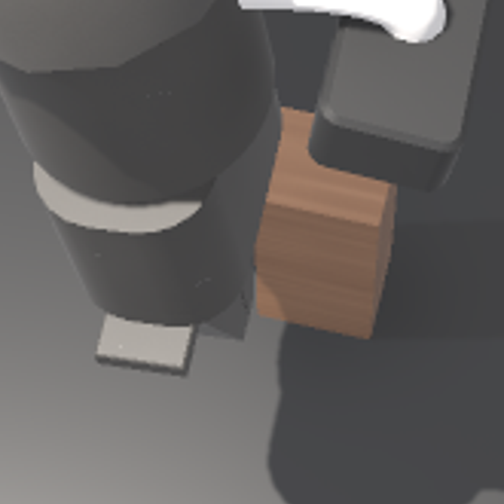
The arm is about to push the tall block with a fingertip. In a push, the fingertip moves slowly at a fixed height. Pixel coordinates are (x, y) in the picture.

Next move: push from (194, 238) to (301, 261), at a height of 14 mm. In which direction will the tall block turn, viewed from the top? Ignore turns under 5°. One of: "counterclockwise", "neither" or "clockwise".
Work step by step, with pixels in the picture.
In the picture, it goes mostly right.
The center of mass is at (326, 228). Projected to the push's height, it's at (325, 267).
The push's line passes through the center of mass.
Pushing right, through the center of mass, slides it with almost no turn.
Answer: neither
